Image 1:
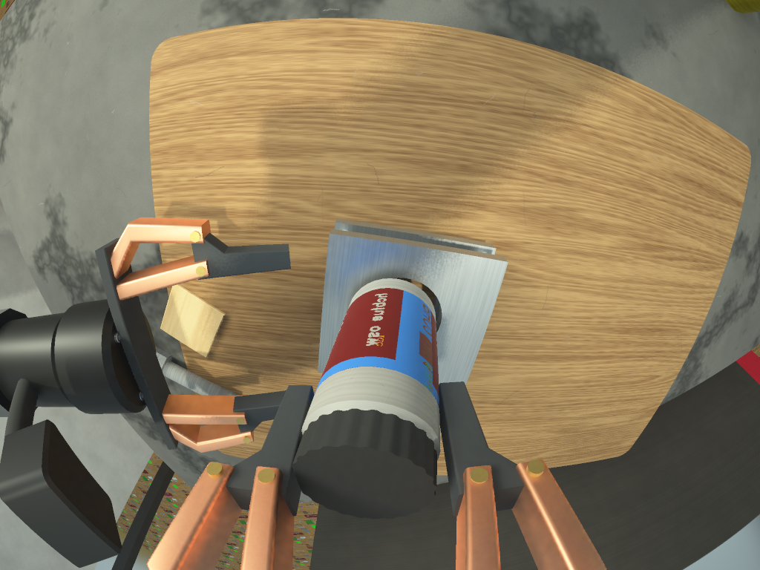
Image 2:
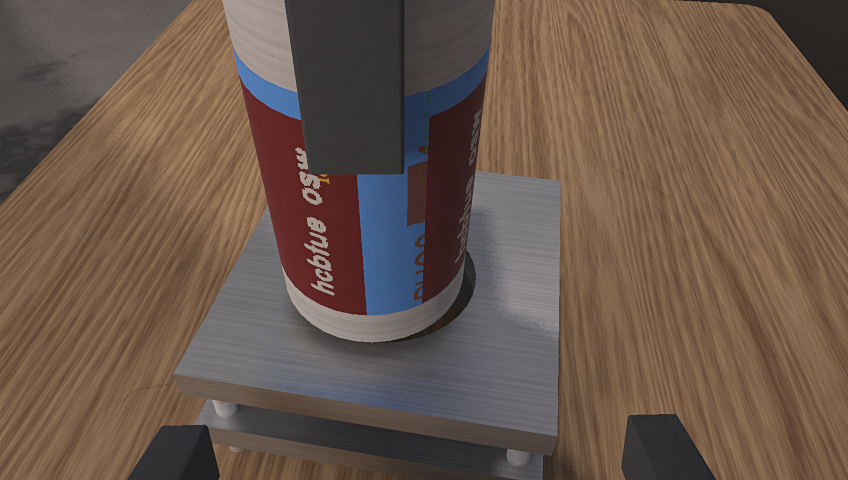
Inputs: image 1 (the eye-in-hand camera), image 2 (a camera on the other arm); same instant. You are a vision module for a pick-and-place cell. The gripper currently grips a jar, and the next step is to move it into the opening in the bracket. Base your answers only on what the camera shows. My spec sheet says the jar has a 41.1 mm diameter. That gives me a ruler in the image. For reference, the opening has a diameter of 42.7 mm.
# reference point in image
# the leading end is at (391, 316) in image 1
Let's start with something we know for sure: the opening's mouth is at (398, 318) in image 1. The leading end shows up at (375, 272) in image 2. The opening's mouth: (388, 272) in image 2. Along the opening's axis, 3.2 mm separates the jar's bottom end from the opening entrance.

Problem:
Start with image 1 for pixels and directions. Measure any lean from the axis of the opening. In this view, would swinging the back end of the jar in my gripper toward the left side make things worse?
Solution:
Yes

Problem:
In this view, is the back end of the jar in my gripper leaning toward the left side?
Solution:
Yes

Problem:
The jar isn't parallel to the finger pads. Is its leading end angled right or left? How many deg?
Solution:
Right, 5.8°

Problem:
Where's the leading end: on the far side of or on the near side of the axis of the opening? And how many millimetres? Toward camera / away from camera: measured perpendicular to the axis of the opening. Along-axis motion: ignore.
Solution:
Near side, 3 mm

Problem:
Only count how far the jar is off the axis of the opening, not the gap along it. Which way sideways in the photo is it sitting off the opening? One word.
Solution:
left

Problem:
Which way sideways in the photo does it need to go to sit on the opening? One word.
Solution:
right

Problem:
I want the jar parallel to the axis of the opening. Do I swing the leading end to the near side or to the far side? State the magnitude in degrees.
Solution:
0.0°
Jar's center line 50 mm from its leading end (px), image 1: (379, 388)
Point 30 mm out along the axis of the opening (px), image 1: (400, 355)
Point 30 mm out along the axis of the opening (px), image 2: (385, 171)
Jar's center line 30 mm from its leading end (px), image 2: (370, 177)
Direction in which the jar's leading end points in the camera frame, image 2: [-0.03, 0.67, 0.74]
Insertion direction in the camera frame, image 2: [-0.02, 0.74, 0.67]
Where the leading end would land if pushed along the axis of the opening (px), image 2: (375, 281)
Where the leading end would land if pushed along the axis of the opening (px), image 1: (391, 313)
